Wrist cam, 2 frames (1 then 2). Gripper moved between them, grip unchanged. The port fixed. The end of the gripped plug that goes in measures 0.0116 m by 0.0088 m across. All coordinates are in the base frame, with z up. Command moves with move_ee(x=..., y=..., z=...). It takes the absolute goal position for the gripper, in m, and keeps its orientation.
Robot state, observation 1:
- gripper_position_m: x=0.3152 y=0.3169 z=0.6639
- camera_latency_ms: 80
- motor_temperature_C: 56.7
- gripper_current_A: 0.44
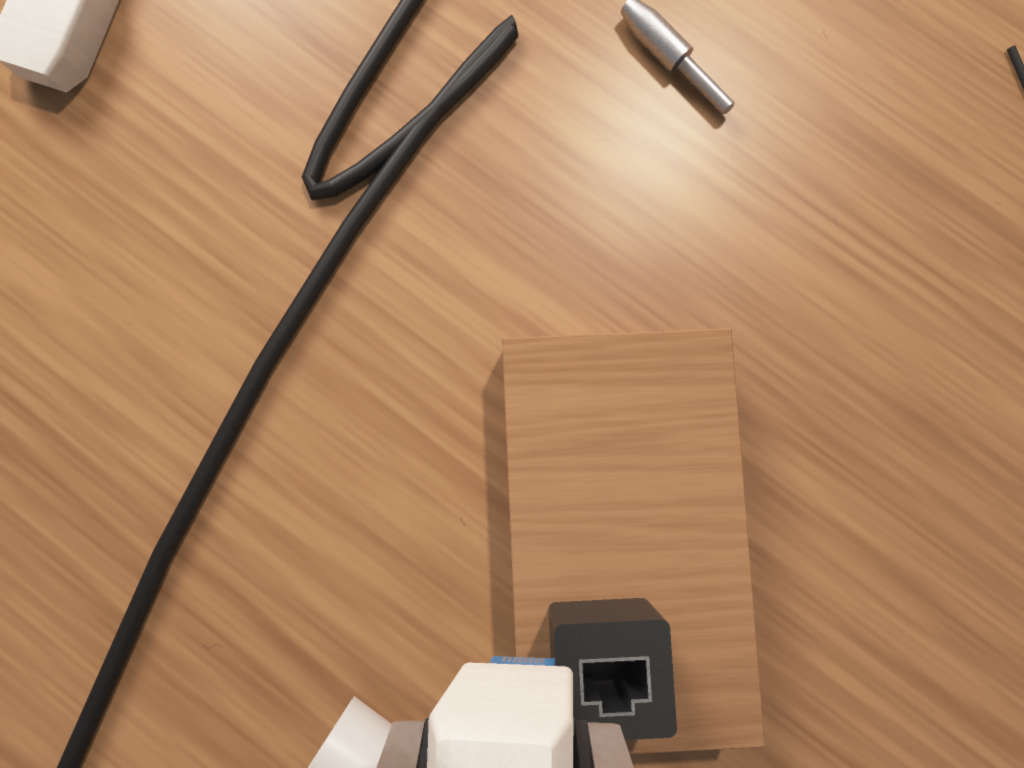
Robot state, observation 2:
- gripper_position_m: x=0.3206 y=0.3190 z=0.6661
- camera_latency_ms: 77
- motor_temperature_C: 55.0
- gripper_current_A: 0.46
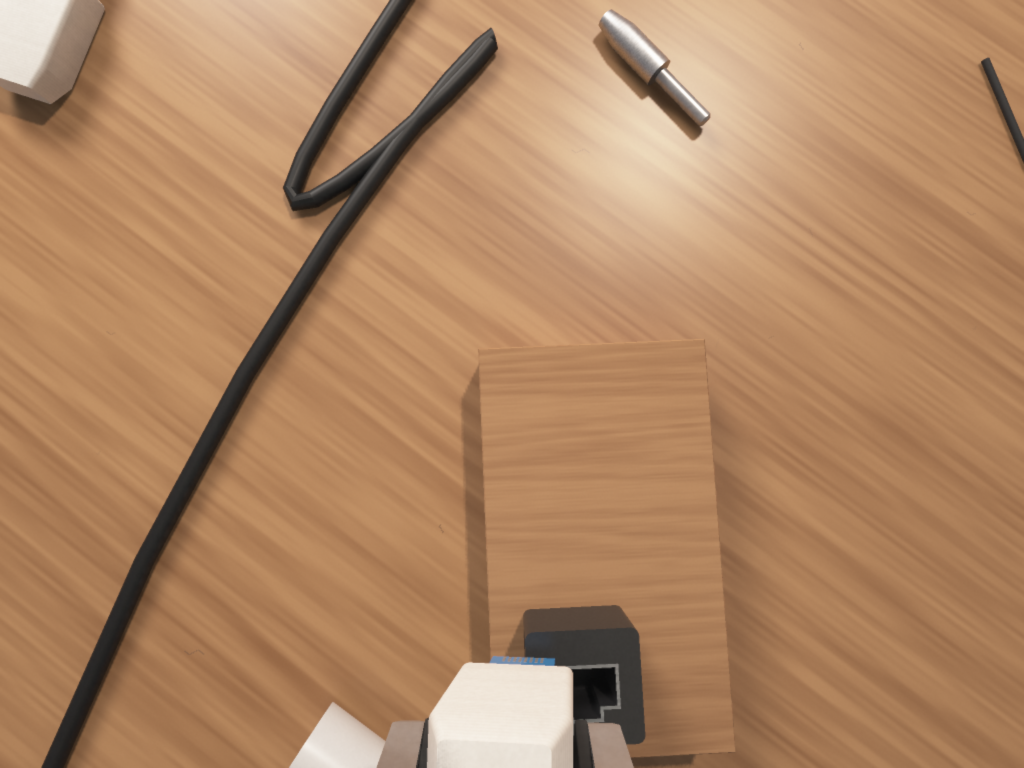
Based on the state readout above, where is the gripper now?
x=0.3206 y=0.3190 z=0.6661
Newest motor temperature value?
55.0 C
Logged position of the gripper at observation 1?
x=0.3152 y=0.3169 z=0.6639
